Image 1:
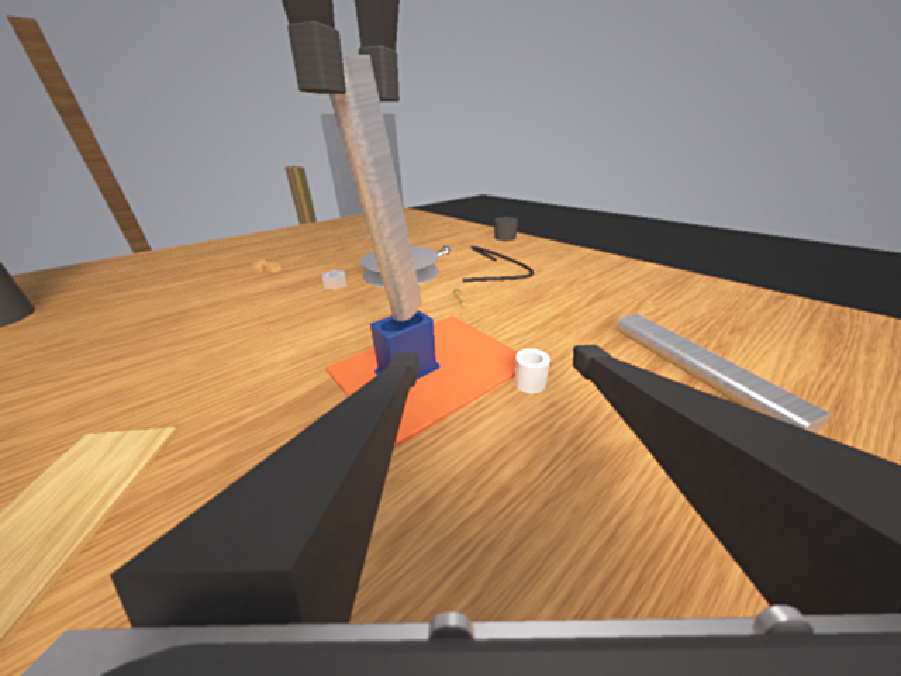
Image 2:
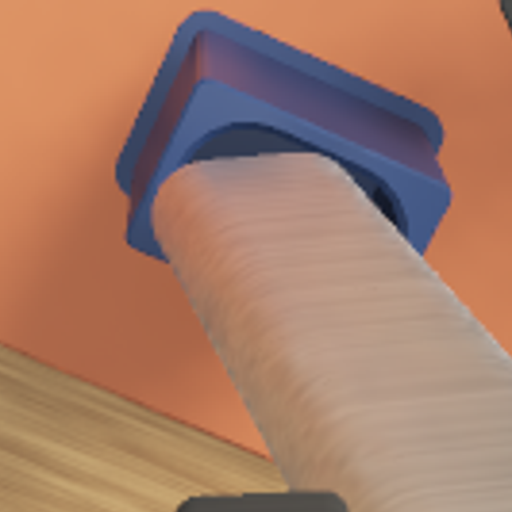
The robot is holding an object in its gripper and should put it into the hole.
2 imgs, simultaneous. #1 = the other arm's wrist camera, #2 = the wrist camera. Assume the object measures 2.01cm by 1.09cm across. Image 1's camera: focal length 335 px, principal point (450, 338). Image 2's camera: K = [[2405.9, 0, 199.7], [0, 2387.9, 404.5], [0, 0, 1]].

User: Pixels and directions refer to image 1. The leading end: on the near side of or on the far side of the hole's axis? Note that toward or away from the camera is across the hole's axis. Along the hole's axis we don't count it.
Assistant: far side
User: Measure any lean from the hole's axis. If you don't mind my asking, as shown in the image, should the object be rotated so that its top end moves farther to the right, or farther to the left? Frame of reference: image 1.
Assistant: Its top end should move 7° farther to the right.
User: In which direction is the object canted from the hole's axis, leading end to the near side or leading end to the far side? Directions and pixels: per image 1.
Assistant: far side
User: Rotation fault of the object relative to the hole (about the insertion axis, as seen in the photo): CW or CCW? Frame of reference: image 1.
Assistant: CCW
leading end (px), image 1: (407, 309)
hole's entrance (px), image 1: (401, 321)
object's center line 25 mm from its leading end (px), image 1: (396, 265)
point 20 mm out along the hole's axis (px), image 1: (397, 284)
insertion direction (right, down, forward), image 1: [0.03, 0.85, 0.52]
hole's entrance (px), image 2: (288, 217)
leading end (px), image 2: (253, 210)
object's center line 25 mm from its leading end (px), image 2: (304, 283)
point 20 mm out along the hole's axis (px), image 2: (296, 268)
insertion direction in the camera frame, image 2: [0.00, -0.31, 0.95]
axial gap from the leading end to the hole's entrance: 5.6 mm
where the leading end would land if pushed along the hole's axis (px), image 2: (252, 197)
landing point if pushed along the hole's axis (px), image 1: (408, 318)
